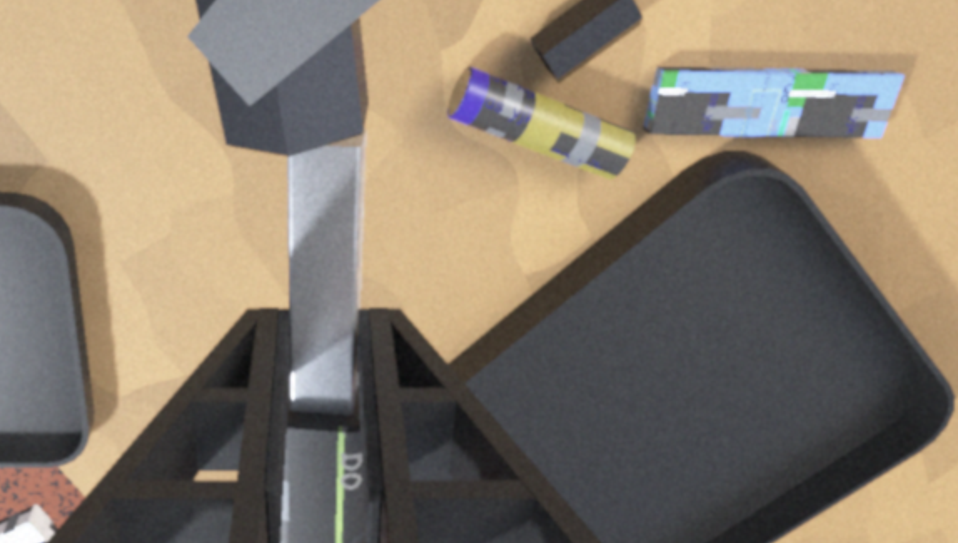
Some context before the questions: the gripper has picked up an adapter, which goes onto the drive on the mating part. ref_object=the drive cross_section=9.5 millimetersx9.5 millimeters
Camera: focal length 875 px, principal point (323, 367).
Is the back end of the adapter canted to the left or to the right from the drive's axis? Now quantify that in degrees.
Left, 8°

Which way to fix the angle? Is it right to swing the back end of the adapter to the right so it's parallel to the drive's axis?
Yes

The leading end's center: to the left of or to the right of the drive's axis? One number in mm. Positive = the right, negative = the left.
-3.6

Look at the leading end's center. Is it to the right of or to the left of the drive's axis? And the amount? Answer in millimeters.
Left, 3.6 mm

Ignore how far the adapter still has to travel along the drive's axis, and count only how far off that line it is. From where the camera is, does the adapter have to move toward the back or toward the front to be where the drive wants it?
back

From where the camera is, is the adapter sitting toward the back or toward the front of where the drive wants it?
front

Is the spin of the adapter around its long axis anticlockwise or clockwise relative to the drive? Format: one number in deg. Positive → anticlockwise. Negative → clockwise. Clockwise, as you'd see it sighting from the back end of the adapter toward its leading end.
0

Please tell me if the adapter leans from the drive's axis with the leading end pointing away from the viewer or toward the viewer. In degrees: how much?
Away, 7°

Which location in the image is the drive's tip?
(327, 135)

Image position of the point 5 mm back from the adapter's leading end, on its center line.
(293, 85)

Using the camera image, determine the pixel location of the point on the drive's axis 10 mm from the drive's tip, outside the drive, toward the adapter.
(328, 55)

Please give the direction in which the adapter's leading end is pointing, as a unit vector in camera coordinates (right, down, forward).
[0.13, 0.79, 0.59]

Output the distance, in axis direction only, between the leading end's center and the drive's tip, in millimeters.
2.5 mm

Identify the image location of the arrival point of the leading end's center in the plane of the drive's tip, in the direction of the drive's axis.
(299, 145)

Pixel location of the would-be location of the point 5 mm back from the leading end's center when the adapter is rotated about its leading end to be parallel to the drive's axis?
(299, 84)
